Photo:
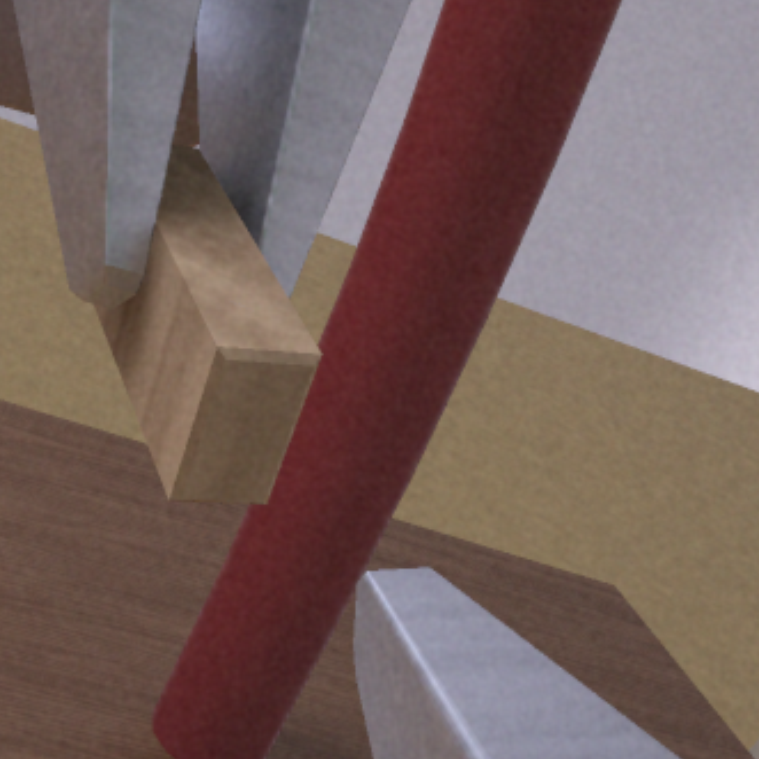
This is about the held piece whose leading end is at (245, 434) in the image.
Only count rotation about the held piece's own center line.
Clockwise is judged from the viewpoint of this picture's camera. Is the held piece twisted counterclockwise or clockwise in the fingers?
counterclockwise
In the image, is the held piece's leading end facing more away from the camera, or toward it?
toward
